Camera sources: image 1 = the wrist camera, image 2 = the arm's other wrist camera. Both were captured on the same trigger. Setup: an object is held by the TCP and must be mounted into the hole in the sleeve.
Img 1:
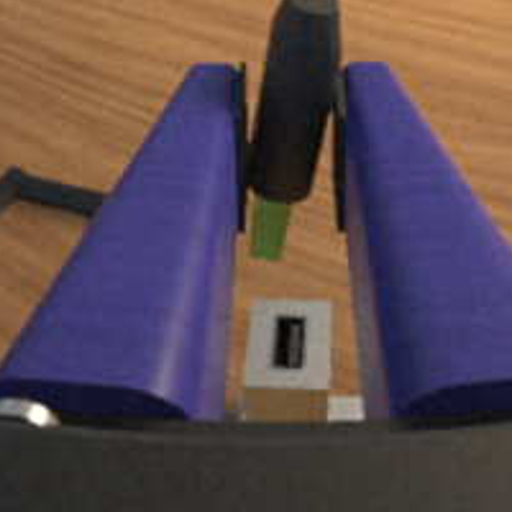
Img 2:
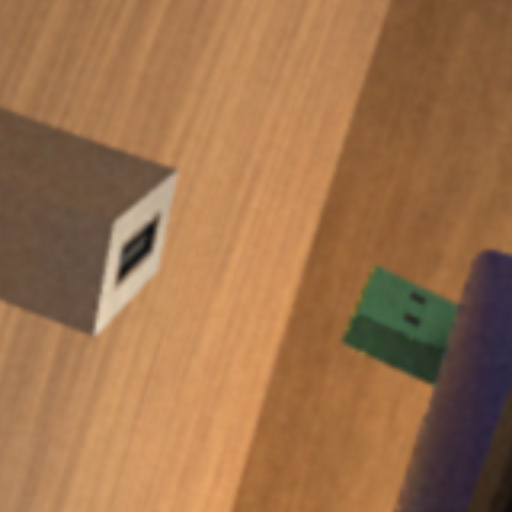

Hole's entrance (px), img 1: (289, 341)
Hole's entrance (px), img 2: (138, 248)
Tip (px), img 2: (357, 301)
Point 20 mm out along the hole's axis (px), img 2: (307, 305)
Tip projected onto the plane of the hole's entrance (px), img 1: (269, 349)
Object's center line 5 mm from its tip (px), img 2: (400, 322)
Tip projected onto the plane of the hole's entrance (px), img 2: (137, 229)
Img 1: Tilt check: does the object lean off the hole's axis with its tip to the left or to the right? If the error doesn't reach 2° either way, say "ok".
Left
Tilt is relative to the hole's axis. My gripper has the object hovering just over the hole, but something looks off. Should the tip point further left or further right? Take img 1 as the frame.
Further right.
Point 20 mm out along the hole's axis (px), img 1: (287, 253)
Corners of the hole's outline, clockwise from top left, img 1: (277, 316), (305, 317), (302, 368), (271, 367)
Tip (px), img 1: (265, 234)
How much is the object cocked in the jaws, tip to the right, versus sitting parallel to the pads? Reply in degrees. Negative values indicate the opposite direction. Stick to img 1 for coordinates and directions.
-10.3
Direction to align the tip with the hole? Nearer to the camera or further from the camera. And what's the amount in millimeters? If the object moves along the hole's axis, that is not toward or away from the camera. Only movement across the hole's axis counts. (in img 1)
Further, 1.6 mm
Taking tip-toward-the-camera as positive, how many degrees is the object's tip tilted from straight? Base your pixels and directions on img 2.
4.8 degrees
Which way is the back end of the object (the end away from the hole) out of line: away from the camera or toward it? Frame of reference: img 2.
Away from the camera
